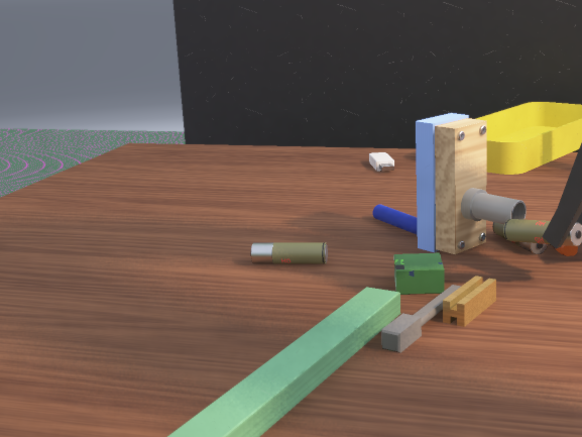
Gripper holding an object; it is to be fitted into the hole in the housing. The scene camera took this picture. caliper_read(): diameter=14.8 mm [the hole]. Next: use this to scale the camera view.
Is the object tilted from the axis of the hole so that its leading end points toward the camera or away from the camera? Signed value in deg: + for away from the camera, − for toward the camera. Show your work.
If it were straight, the object would be seen about 57° from end-on
It's seen about 53° from end-on
Its tail end leans 57 - 53 = 4° toward the camera, so its leading end points away from the camera
Answer: +4
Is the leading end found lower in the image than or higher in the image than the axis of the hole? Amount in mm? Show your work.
Leading end at [509, 229], hole at [518, 213]
Gap along the axis ≈ 2.1 mm
Pushed straight in, it lands at [506, 229]
Its miss has a component of 17.7 px down in the image
Scale that way ≈ 1.55 px/mm
Offset = 17.7 / 1.55 = 11.4 mm
Answer: lower, 11.4 mm
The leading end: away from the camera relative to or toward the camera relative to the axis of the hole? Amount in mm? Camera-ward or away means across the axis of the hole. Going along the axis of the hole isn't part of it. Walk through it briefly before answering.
Leading end at [509, 229], hole at [518, 213]
Gap along the axis ≈ 2.1 mm
Pushed straight in, it lands at [506, 229]
Its miss has a component of 8.3 px toward the camera
Scale that way ≈ 0.87 px/mm
Offset = 8.3 / 0.87 = 9.5 mm
Answer: toward, 9.5 mm
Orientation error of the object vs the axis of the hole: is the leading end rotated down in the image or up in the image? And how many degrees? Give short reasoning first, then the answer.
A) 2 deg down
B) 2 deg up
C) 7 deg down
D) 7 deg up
Leading end at [509, 229]
50 mm back along its center line: [577, 234]
If it were straight, that would be at [578, 245]
The difference has a component of 10.8 px up in the image
At about 1.67 px/mm, that's 10.8 / 1.67 = 6.5 mm
Its tail end leans asin(6.5 / 50) = 7° that way, so its leading end points down in the image
Answer: C
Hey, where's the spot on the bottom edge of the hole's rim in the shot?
[516, 224]
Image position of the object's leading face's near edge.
[502, 228]
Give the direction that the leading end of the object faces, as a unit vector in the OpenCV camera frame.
[-0.68, -0.02, 0.73]
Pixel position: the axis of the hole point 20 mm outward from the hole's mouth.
[545, 219]
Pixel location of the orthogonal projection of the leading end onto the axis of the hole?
[521, 214]
